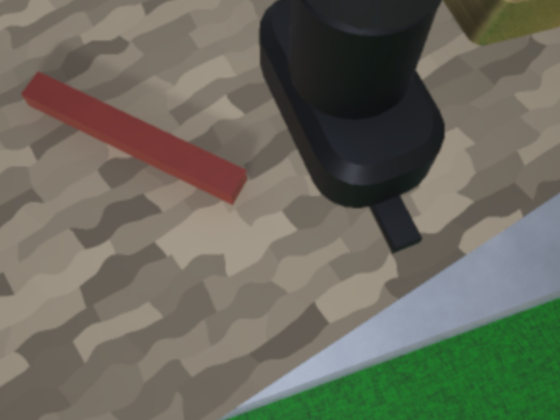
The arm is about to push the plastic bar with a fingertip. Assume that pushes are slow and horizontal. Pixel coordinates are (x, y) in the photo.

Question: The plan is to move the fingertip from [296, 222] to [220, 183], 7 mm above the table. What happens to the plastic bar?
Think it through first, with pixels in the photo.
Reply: In the photo, it goes mostly left.
The center of mass is at [132, 136].
The push's line passes through the center of mass.
Pushing left, through the center of mass, slides it with almost no turn.
Answer: It slides along with almost no turn.
